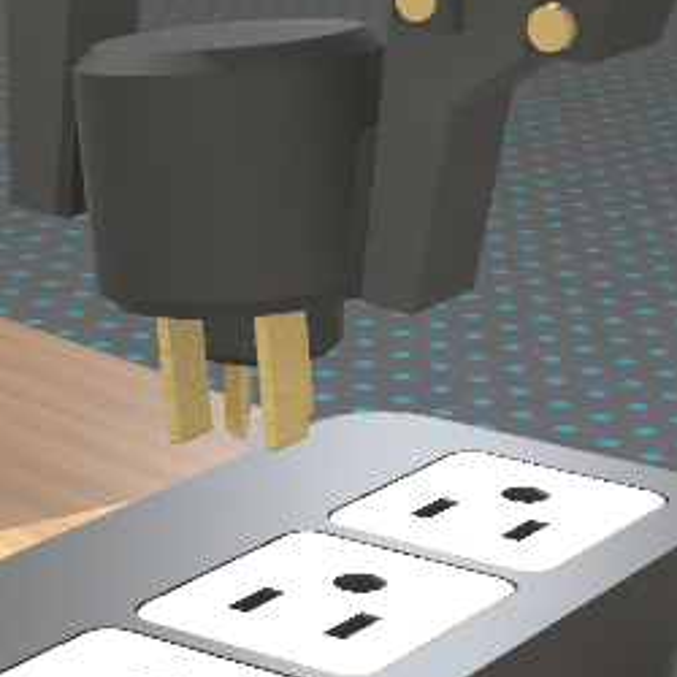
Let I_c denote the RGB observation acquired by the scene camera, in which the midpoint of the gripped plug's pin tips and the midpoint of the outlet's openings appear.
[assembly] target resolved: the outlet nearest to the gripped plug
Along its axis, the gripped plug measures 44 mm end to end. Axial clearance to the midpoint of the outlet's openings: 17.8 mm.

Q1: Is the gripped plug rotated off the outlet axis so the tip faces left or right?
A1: right
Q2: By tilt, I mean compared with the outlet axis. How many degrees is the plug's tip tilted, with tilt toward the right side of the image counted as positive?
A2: 6°
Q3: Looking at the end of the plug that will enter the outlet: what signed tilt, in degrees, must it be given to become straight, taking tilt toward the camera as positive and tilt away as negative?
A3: -5°
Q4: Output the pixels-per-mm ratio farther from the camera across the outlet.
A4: 3.4
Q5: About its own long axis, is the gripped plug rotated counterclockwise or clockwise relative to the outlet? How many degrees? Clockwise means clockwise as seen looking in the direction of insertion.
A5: 2° counterclockwise
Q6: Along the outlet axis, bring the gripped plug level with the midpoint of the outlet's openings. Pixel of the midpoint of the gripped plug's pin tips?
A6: (261, 580)
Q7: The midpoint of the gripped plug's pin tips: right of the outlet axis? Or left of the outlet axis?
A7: left
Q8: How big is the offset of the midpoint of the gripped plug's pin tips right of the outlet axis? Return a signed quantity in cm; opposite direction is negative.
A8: -0.77
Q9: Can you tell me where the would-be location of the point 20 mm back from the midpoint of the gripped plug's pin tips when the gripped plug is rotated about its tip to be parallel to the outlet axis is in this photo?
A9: (268, 254)
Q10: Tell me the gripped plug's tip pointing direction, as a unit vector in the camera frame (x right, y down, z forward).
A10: [0.07, 0.98, 0.20]
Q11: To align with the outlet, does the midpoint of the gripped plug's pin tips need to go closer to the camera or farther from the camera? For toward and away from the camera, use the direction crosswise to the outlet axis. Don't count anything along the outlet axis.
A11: closer
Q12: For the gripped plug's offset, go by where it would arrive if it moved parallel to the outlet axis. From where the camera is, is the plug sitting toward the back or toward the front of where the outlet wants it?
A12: back
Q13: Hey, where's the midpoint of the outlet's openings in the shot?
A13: (330, 598)
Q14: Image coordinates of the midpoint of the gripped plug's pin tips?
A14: (264, 429)
